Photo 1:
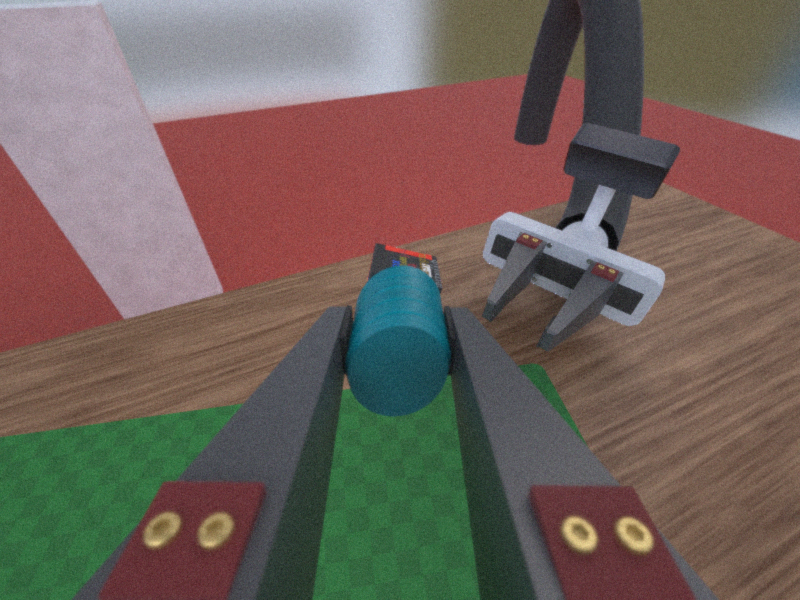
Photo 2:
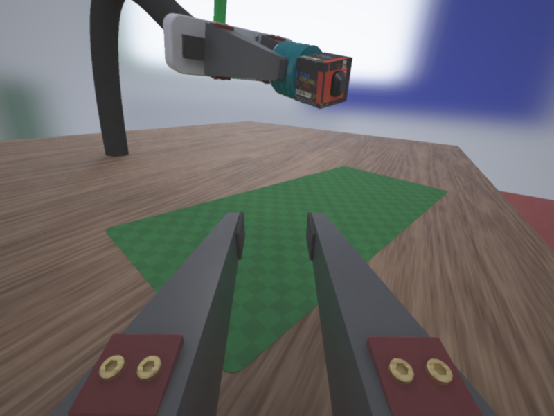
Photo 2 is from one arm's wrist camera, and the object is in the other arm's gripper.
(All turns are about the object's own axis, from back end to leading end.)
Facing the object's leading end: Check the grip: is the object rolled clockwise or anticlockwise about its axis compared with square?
Anticlockwise
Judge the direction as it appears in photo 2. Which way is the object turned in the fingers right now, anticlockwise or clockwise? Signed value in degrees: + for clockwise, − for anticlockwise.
-13
